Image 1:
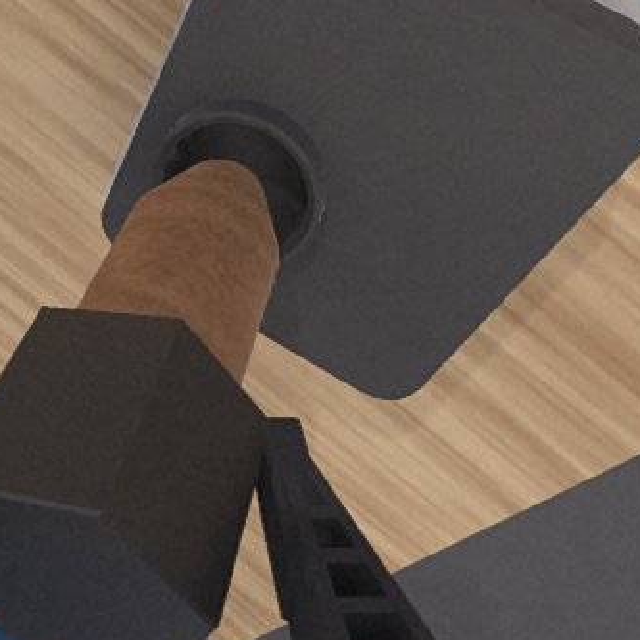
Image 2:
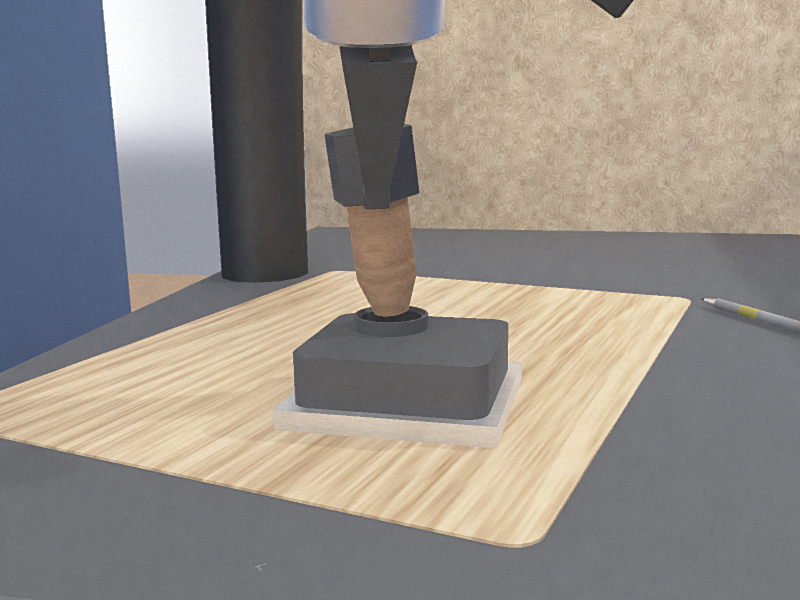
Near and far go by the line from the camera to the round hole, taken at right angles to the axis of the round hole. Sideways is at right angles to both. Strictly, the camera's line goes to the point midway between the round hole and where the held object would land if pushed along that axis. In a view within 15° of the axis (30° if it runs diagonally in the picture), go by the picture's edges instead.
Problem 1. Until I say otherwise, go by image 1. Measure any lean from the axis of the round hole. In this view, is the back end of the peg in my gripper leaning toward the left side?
No
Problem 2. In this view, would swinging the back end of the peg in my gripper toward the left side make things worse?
No
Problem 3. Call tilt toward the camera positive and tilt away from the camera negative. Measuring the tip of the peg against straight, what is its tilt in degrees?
+4.7°
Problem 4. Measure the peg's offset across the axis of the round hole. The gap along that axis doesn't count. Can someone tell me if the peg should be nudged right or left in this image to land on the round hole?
It should be nudged right.
